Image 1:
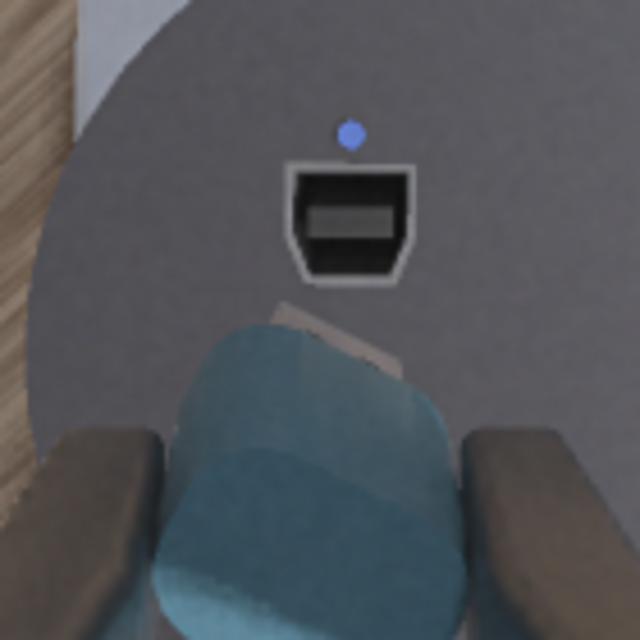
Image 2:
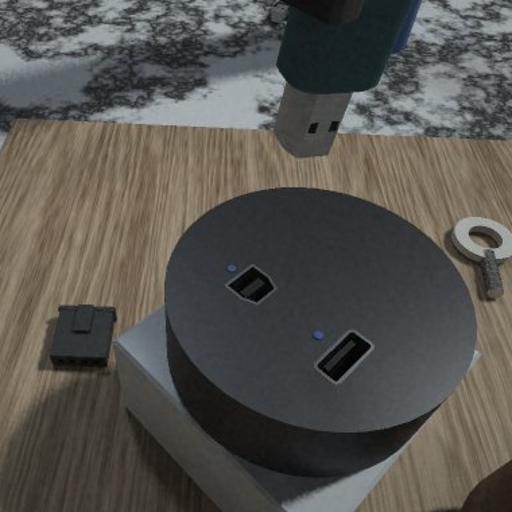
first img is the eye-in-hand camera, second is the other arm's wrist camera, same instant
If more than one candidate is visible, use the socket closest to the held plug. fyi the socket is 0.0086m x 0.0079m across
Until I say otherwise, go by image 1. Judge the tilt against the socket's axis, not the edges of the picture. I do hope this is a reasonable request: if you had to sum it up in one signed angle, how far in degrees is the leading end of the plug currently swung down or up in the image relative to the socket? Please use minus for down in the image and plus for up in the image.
+4°

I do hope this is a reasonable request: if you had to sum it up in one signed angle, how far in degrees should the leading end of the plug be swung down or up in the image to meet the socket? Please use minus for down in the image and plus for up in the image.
-4°

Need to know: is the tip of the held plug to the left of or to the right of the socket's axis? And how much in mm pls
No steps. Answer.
Right, 0.2 mm

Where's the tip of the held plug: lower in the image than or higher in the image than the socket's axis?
Lower

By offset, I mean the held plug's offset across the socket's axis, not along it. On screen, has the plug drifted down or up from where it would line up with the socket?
Down

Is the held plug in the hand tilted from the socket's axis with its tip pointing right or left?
Left

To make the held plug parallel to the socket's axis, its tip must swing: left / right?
Right

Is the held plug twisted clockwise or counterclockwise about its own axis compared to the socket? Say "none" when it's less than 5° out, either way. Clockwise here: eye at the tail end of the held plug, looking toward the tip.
Clockwise

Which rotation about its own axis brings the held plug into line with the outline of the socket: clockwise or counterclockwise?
Counterclockwise

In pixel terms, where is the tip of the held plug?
(312, 383)

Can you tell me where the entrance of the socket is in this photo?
(350, 224)

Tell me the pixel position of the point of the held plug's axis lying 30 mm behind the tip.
(311, 536)

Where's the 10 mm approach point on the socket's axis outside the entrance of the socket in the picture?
(342, 240)

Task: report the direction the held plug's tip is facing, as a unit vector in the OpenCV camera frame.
[-0.04, -0.10, 0.99]

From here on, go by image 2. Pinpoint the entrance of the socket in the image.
(252, 285)

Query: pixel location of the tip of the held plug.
(302, 144)

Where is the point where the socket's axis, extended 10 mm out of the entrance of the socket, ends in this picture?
(258, 256)

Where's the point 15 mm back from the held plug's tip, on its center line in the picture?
(333, 55)

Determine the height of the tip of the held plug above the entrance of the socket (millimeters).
41.2 mm

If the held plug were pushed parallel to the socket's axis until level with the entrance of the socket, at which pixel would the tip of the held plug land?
(268, 296)

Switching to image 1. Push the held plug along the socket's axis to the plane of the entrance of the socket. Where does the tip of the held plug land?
(352, 286)

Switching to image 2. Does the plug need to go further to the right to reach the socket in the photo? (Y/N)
N

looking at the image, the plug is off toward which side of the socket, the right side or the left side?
the right side

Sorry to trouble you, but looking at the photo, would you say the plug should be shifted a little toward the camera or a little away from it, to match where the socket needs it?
away
